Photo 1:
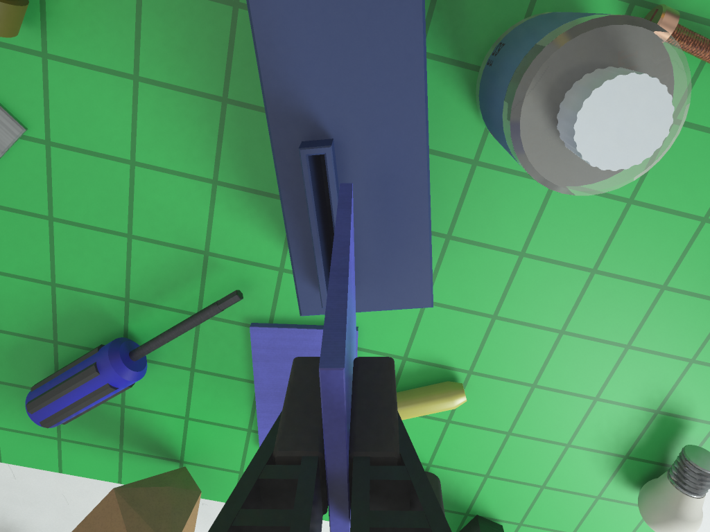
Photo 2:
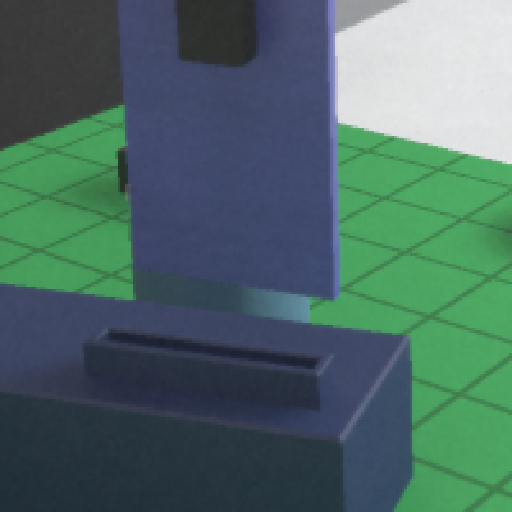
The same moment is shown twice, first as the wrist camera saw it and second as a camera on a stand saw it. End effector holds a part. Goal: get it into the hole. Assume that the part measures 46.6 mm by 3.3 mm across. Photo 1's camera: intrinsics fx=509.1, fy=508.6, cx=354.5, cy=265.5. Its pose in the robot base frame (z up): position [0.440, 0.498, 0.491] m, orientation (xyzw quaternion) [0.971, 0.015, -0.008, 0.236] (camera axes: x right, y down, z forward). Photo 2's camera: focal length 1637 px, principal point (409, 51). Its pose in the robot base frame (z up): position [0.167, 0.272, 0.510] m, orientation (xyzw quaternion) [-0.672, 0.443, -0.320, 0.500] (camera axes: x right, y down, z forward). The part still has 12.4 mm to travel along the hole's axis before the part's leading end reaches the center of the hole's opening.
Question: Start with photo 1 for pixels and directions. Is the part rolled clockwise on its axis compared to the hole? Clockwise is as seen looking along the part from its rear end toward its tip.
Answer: yes
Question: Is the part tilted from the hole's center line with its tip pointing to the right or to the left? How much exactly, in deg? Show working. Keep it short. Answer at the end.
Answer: Tip at (348, 262)
50 mm back along its center line: (343, 378)
If it were straight, that would be at (340, 378)
The difference has a component of 3.3 px to the right
At about 5.13 px/mm, that's 3.3 / 5.13 = 0.6 mm
Its rear end leans asin(0.6 / 50) = 1° that way, so its tip points to the left
Answer: left, 1°
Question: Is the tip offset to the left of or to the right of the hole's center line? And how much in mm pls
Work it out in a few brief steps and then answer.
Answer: Tip at (348, 262), hole at (326, 233)
Gap along the axis ≈ 12.4 mm
Pushed straight in, it lands at (350, 244)
Its miss has a component of 25.0 px to the right
Scale that way ≈ 3.31 px/mm
Offset = 25.0 / 3.31 = 7.6 mm
Answer: right, 7.6 mm
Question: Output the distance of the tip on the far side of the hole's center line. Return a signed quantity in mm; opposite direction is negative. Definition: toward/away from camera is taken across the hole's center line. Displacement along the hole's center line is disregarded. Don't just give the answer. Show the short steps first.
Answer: Photo 1: tip at (348, 262), hole at (326, 233)
Photo 2: tip at (235, 281), hole at (207, 347)
Let g be the gap along the axis, d the offset away from photo 1's camera, and s the offset to the right in photo 1
s ≈ 7.6 mm
In photo 1 it looks 6.8 mm out along the axis: 0.41 g + 0.91 d - 0.05 s = 6.8
In photo 2 it looks 13.1 mm out along the axis: 0.89 g - 0.28 d + 0.36 s = 13.1
Solving: g = 12.4 mm, d = 2.3 mm
Answer: 2.3
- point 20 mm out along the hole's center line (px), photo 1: (320, 264)
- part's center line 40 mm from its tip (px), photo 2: (227, 99)
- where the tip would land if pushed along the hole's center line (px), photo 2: (237, 335)
